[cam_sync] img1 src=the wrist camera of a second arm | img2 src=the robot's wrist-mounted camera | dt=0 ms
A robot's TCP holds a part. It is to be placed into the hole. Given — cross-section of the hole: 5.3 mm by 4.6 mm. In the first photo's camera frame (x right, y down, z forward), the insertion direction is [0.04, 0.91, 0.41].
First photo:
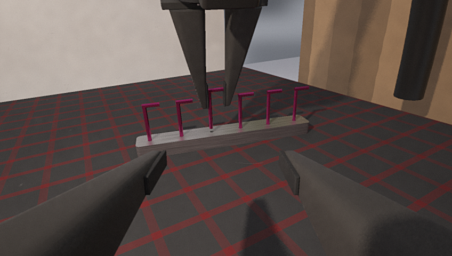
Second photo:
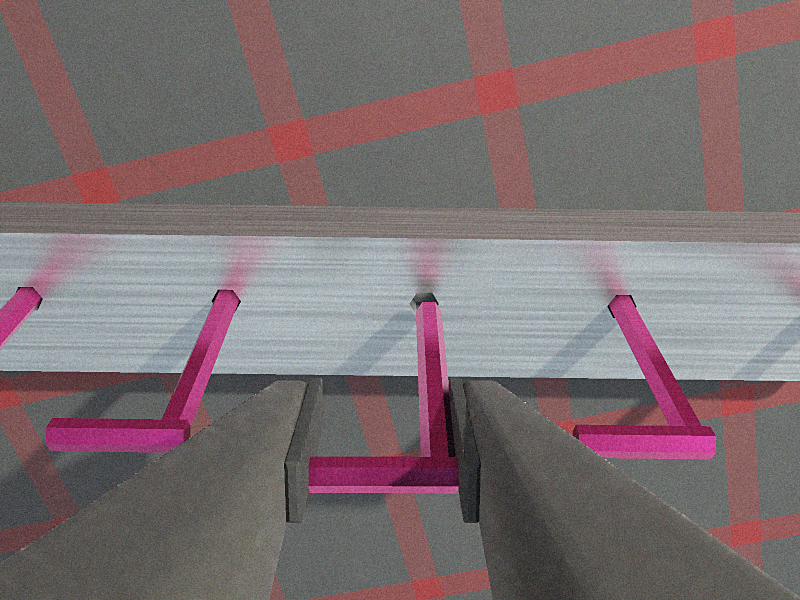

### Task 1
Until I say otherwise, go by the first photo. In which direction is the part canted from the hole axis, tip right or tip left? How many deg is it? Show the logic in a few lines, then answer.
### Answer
Tip at (211, 128)
30 mm back along its center line: (209, 104)
If it were straight, that would be at (209, 104)
The difference has a component of 0.2 px right
At about 0.9 px/mm, that's 0.2 / 0.9 = 0.2 mm
Its back end leans asin(0.2 / 30) = 0° that way
So: 0°
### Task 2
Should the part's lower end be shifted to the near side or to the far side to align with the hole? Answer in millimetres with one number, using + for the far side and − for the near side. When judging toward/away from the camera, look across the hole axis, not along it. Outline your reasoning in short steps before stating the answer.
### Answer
The first photo: tip at (211, 128), hole at (211, 131)
The second photo: tip at (428, 311), hole at (424, 303)
Let g be the gap along the axis, d the offset away from the first photo's camera, and s the offset to the right in the first photo
s ≈ -0.4 mm
In the first photo it looks 3.7 mm out along the axis: 0.91 g + 0.42 d = 3.7
In the second photo it looks 1.3 mm out along the axis: 0.45 g + 0.86 d - 0.23 s = 1.3
Solving: g = 4.5 mm, d = -1.0 mm
So: 1.0
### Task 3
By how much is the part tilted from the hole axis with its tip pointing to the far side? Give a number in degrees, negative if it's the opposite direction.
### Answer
1
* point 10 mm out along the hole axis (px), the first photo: (211, 123)
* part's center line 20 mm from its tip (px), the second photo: (432, 369)
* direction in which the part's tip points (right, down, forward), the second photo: [0.01, -0.44, 0.90]
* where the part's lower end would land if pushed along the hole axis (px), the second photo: (427, 299)
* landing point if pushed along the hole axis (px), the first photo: (211, 132)
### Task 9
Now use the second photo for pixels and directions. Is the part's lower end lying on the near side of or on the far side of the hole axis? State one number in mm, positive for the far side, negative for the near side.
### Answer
-0.8
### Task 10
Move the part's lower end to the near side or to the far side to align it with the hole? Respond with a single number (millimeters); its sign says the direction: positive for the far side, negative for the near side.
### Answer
0.8
